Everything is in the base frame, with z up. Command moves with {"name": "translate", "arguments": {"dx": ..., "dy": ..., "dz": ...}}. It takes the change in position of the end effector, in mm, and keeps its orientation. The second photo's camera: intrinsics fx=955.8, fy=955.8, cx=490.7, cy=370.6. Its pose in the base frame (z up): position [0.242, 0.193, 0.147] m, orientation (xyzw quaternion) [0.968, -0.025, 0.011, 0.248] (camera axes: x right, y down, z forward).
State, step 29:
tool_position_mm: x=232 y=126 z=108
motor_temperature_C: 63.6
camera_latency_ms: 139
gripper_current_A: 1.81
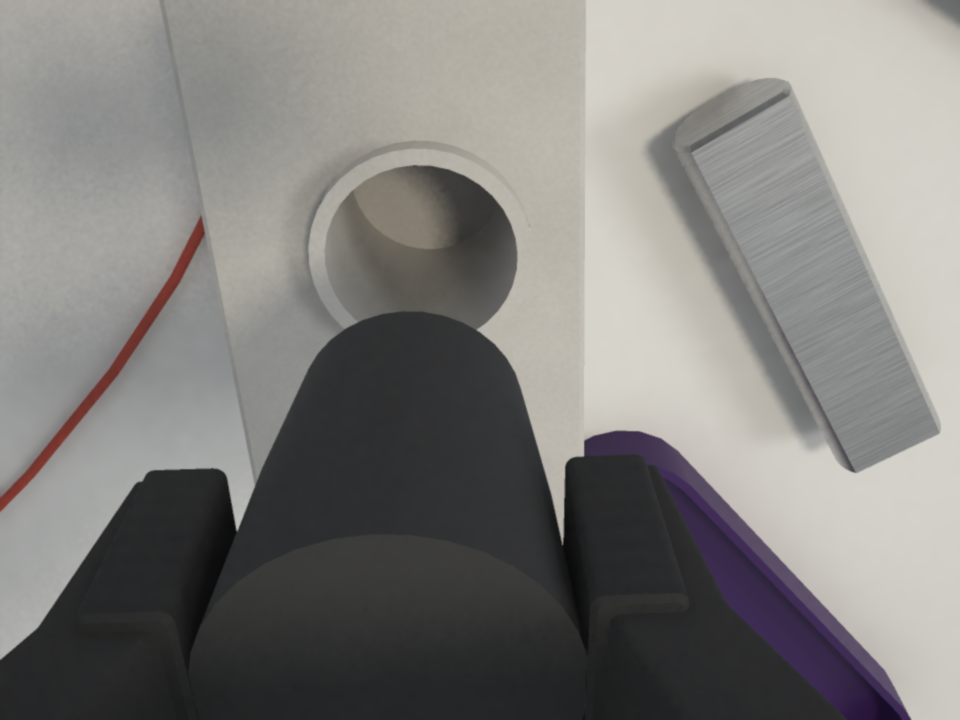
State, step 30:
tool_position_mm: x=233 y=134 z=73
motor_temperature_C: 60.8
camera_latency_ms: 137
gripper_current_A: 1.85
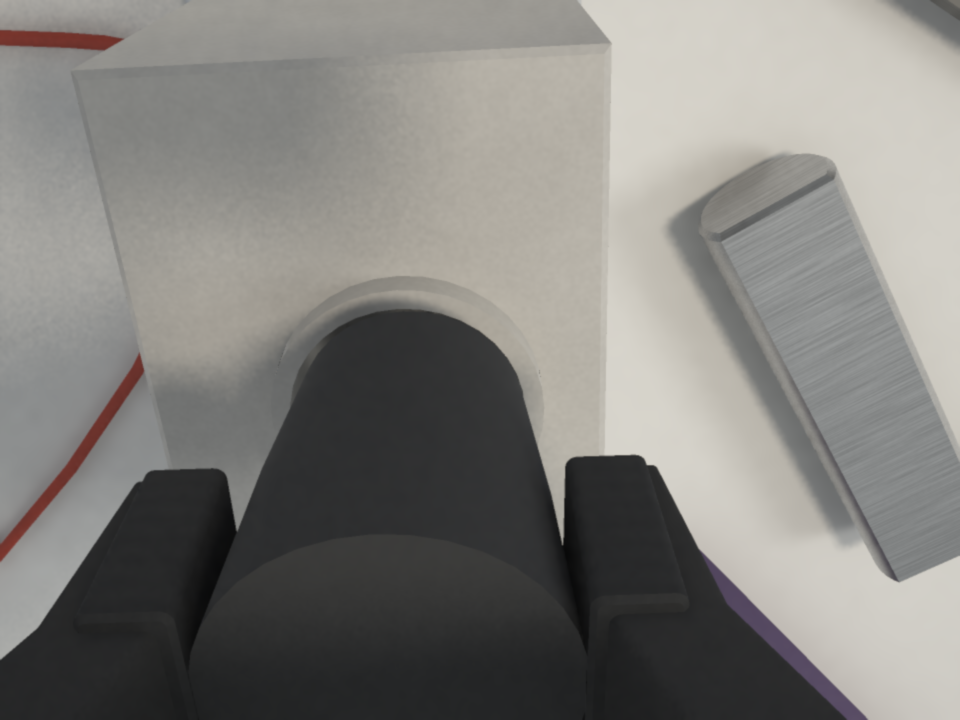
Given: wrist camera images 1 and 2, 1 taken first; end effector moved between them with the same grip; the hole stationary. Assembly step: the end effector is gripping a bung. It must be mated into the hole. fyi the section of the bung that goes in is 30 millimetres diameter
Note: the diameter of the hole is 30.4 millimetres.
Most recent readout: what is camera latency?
137 ms
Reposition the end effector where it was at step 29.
{"name": "translate", "arguments": {"dx": -1, "dy": -8, "dz": 35}}
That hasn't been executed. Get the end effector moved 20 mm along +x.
{"name": "translate", "arguments": {"dx": 20, "dy": 0, "dz": 0}}
